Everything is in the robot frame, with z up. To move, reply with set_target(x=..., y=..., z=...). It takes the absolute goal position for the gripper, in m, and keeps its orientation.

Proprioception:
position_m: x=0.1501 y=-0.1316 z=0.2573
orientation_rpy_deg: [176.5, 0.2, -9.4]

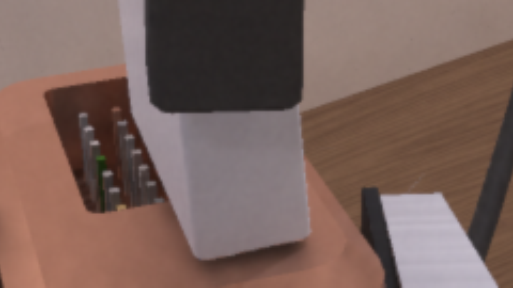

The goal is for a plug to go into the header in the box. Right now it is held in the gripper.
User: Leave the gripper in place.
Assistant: set_target(x=0.1501, y=-0.1316, z=0.2573)
